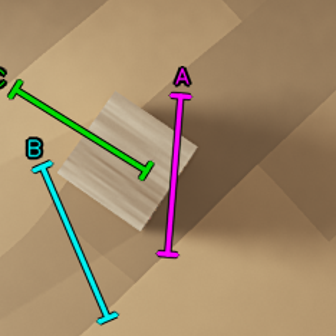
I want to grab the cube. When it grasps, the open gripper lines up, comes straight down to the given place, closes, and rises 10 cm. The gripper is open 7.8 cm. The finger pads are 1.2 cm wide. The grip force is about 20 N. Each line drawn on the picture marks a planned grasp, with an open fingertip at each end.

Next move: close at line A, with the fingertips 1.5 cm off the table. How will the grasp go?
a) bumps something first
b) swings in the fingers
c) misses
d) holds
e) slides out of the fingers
e
